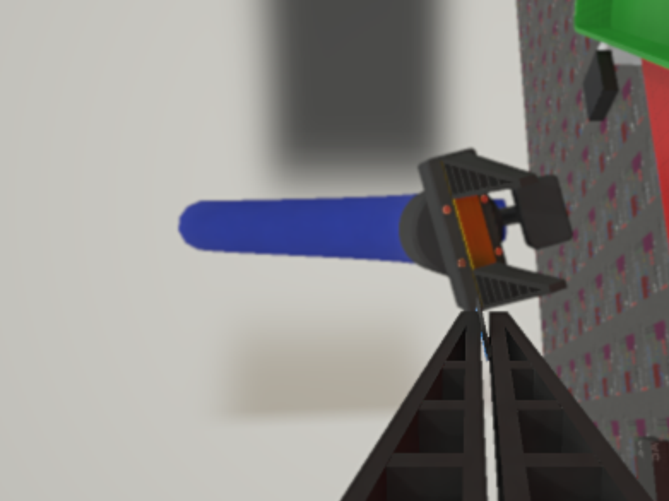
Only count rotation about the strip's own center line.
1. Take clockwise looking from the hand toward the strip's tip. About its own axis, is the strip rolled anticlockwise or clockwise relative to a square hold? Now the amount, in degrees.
anticlockwise, 12°
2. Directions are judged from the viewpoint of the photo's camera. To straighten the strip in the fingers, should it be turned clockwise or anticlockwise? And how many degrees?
clockwise, 12°
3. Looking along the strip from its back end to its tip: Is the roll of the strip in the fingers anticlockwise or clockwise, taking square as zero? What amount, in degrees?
anticlockwise, 12°
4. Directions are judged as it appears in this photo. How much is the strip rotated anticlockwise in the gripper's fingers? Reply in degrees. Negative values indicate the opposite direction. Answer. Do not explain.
12
